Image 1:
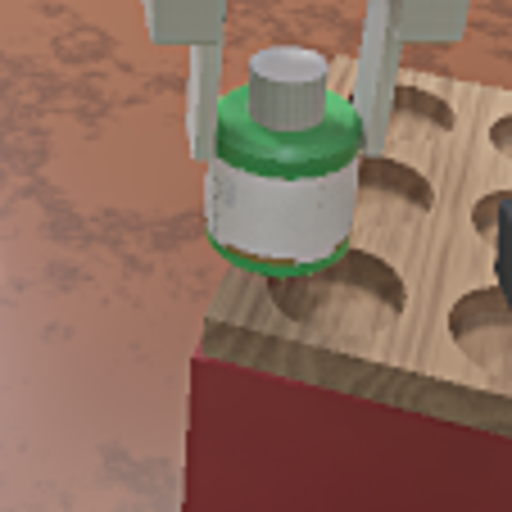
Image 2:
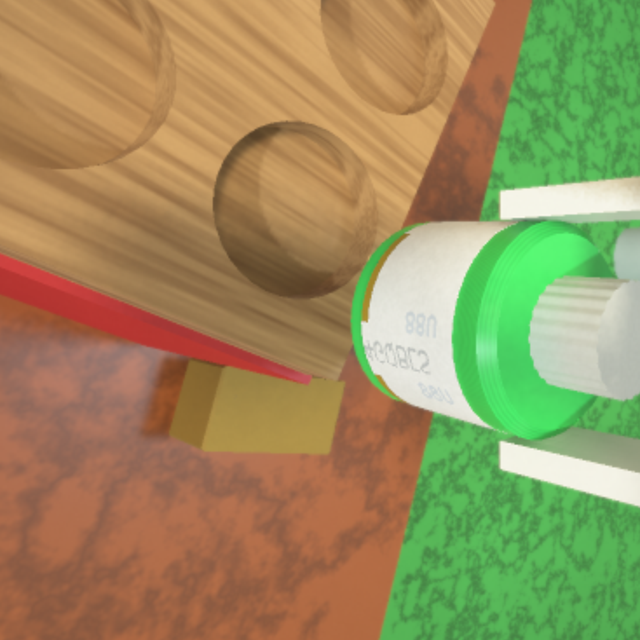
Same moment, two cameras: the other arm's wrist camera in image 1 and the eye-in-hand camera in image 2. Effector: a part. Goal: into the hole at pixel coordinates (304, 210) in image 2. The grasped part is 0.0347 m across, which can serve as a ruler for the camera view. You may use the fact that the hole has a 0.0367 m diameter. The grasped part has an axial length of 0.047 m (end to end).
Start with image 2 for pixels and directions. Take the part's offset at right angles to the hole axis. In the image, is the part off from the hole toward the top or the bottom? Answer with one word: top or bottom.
bottom
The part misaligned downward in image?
Yes
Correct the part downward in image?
No
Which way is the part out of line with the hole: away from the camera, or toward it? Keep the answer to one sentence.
It is out of line away from the camera.
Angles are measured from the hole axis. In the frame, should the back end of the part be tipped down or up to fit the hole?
up
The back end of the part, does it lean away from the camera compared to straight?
No
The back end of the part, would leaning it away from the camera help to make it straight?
Yes
